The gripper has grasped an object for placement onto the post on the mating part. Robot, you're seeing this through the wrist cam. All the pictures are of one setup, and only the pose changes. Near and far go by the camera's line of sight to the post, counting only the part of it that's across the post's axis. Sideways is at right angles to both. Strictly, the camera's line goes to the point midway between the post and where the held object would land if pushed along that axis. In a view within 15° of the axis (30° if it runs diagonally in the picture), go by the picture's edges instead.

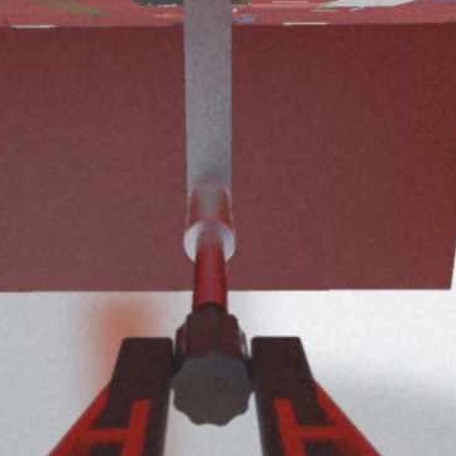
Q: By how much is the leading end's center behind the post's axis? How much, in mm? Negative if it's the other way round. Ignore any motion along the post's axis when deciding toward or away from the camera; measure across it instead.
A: -0.1
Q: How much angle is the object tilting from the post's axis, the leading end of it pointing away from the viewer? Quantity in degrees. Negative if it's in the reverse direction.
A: 2
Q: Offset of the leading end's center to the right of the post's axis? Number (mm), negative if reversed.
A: 0.0
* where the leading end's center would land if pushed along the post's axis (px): [210, 319]

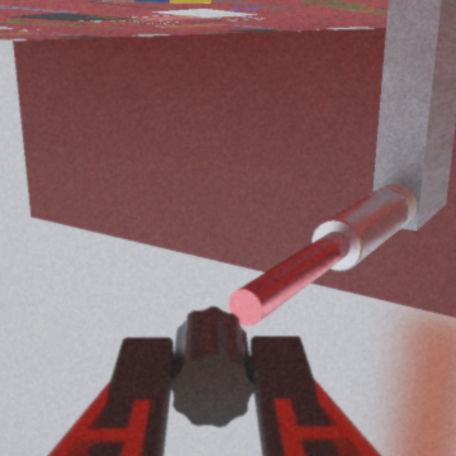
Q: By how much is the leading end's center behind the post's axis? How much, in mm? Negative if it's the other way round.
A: 1.0
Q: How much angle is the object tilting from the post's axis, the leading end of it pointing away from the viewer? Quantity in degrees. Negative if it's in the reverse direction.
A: 26
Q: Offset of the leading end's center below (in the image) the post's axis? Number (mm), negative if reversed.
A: 1.1
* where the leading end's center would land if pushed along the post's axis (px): [245, 314]

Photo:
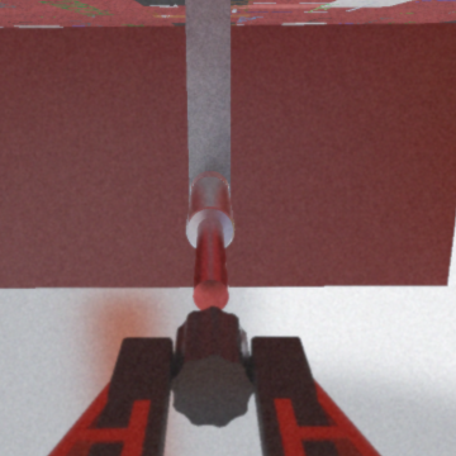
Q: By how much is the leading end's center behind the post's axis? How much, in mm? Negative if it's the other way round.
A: 0.0
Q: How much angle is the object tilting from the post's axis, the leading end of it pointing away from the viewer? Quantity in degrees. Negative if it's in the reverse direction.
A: 0
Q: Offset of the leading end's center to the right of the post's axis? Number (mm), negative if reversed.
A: 0.0
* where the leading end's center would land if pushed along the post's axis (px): [210, 296]

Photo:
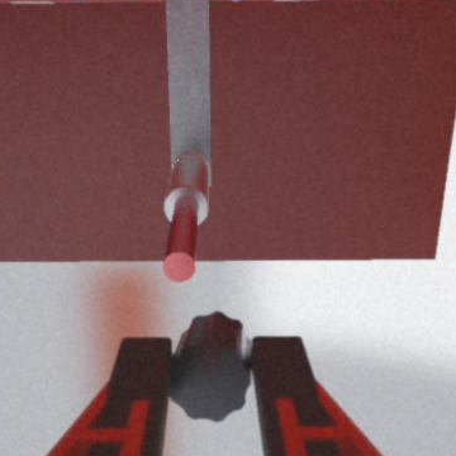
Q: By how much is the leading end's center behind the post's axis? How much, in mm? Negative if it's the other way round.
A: 0.3
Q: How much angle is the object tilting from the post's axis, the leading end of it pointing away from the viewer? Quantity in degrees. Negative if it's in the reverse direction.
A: 13
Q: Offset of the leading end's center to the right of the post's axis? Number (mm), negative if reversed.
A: 9.4
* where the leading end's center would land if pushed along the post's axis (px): [213, 270]

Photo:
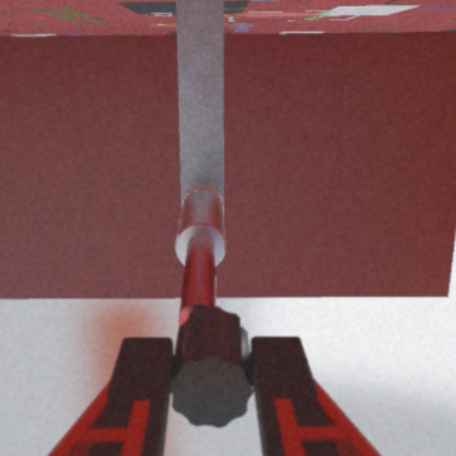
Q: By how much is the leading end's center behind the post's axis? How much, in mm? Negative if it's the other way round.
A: -1.9
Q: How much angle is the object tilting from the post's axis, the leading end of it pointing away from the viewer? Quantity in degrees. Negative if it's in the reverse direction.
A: -2
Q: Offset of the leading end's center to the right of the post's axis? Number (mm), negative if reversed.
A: 3.3
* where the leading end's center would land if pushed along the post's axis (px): [212, 313]

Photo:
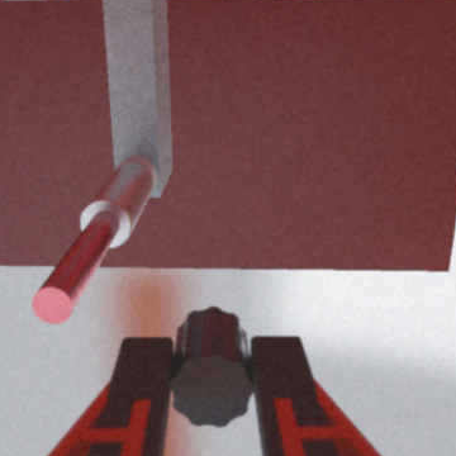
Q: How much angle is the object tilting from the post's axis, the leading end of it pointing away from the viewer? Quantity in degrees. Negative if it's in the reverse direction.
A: 3
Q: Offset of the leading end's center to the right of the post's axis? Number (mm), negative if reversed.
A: 33.9
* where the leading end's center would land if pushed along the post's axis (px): [212, 325]

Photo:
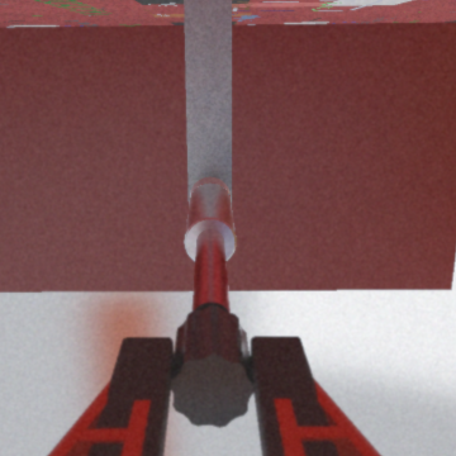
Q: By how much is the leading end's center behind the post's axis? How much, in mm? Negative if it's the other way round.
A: 0.0
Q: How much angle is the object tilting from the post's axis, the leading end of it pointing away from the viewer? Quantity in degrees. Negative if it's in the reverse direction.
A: 0
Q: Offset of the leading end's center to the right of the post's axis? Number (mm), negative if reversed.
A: 0.0
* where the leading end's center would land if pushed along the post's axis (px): [211, 320]

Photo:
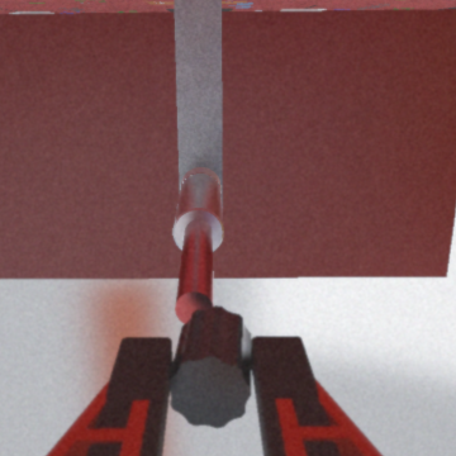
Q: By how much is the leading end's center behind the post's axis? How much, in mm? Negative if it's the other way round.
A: 0.1
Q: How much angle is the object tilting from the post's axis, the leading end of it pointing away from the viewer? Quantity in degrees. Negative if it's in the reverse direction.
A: 0
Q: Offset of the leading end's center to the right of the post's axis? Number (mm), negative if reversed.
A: 4.7
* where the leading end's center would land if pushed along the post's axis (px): [215, 310]
